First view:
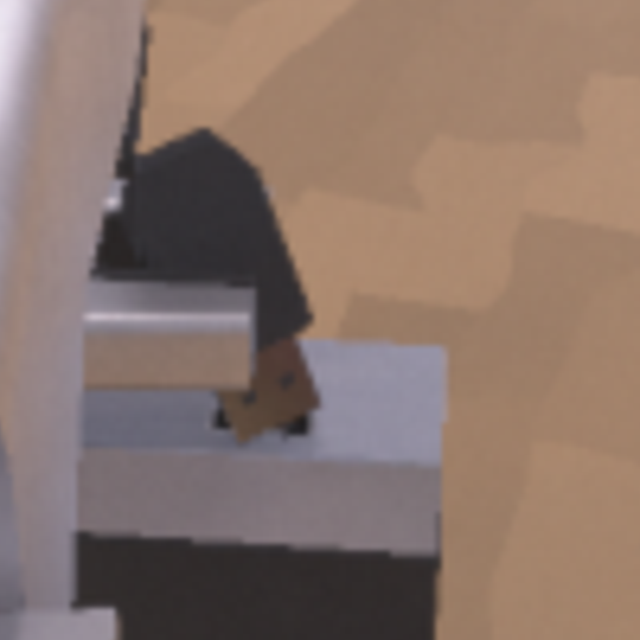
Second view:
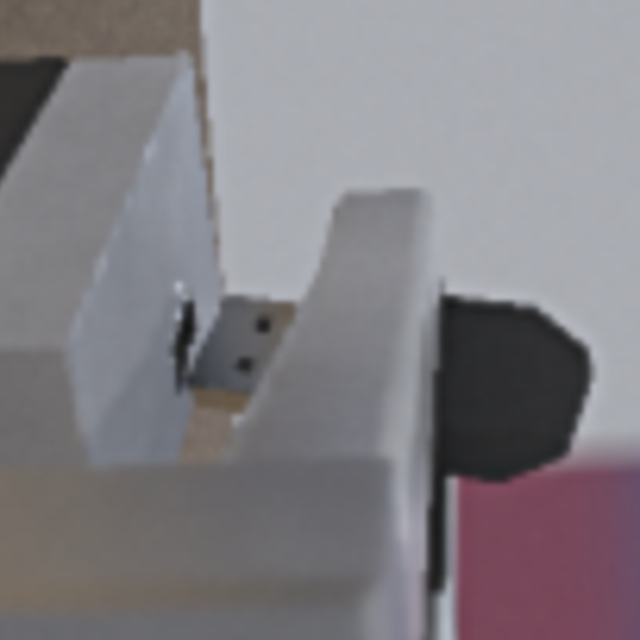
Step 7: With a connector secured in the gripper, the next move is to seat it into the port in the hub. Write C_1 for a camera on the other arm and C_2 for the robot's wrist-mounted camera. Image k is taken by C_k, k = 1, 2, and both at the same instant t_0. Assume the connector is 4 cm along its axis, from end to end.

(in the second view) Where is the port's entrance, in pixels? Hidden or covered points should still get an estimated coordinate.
[184, 338]
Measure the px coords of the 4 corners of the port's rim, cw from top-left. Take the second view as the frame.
[190, 287], [196, 330], [178, 391], [172, 346]
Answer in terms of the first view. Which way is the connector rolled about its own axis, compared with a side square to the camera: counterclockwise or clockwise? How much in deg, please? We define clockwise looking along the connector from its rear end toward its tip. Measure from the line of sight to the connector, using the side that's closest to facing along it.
Unclear from this view: probably between 1 degree clockwise and 30 degrees counterclockwise. A closer look or another angle would help.
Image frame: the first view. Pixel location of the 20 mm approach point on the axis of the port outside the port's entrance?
[264, 286]
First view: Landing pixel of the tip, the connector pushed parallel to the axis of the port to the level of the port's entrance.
[276, 433]
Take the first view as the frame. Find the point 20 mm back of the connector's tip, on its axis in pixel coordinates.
[225, 287]
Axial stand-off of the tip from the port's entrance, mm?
2.2 mm
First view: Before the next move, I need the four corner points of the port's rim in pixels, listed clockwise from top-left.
[214, 408], [311, 414], [308, 435], [210, 429]
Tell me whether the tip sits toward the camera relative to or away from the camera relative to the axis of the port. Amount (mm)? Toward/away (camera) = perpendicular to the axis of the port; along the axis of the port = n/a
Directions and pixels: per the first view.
2.9 mm toward
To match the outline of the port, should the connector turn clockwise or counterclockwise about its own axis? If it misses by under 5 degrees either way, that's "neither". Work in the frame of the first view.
clockwise
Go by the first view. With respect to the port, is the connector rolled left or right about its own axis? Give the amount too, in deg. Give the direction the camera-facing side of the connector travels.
24 degrees right
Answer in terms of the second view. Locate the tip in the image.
[211, 349]
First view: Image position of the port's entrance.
[261, 421]
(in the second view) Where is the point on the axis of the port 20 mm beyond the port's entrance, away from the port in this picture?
[377, 330]
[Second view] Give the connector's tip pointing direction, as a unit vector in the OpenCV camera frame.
[-0.93, -0.09, 0.34]
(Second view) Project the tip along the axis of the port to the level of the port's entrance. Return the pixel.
[191, 350]
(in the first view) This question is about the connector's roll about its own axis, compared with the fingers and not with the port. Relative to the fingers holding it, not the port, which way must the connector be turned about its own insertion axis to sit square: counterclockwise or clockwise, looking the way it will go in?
Clockwise
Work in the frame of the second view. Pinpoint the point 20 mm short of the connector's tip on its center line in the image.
[387, 375]
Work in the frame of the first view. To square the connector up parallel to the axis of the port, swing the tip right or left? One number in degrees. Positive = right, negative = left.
-20
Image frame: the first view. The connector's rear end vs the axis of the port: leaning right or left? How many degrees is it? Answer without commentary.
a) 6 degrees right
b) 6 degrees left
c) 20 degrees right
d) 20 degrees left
d
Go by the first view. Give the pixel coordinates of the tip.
[276, 419]
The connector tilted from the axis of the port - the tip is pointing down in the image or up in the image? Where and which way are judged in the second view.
up
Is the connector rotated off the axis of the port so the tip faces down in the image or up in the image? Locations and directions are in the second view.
up
